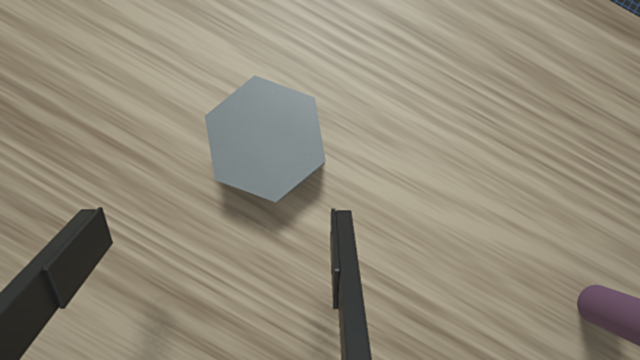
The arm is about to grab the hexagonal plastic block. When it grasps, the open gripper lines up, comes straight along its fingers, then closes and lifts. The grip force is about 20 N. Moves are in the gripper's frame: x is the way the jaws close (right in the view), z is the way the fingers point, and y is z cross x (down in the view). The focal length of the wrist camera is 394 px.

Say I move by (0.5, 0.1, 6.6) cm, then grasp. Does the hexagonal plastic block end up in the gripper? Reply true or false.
true

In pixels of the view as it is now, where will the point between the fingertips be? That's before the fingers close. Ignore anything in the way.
(259, 149)

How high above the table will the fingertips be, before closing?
1.8 cm

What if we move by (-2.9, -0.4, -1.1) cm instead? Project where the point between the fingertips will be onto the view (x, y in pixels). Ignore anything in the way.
(115, 235)

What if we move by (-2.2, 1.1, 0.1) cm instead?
(161, 249)

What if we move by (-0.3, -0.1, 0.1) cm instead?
(211, 221)
